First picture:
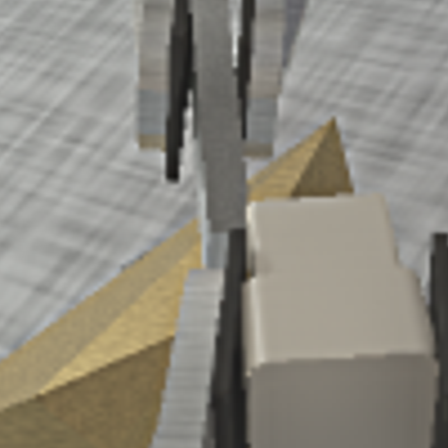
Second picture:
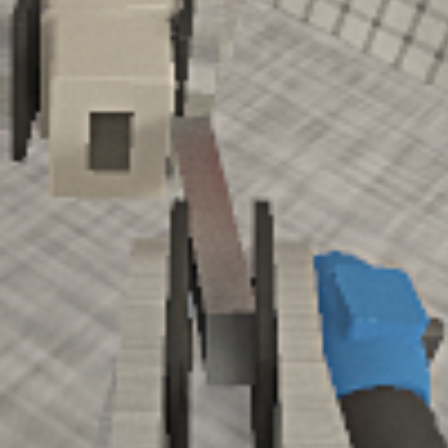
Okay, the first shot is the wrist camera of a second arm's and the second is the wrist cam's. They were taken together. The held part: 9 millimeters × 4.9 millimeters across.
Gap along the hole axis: 1 mm
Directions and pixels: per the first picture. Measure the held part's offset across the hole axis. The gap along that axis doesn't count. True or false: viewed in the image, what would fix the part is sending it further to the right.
True
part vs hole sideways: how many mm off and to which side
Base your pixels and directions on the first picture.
10 mm, left
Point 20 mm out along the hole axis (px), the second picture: [113, 251]
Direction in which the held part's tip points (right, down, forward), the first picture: [0.09, 0.78, -0.62]
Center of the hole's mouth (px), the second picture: [110, 142]
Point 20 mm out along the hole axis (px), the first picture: [300, 155]
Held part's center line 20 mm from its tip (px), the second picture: [208, 234]
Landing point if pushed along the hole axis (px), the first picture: [228, 265]
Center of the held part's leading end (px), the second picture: [190, 148]
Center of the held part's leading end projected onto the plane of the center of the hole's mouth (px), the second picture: [189, 142]
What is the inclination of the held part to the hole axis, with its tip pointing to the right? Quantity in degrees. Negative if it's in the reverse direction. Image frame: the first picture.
0
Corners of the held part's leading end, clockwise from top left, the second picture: [169, 117], [209, 114], [211, 178], [172, 181]
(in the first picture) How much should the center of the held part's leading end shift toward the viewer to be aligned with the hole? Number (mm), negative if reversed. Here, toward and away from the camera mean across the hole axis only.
-1
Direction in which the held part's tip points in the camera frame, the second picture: [-0.06, -0.53, 0.85]
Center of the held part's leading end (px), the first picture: [227, 257]
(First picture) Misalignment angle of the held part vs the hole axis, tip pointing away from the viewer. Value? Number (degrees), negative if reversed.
10
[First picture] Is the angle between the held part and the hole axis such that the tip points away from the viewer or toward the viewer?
Away
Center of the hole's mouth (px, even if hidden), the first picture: [316, 261]
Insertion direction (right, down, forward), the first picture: [0.07, 0.66, -0.74]
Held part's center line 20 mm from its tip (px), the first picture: [216, 132]
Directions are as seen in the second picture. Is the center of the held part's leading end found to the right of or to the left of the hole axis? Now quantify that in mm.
10 mm right
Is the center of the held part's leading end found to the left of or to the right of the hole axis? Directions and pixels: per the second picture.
Right
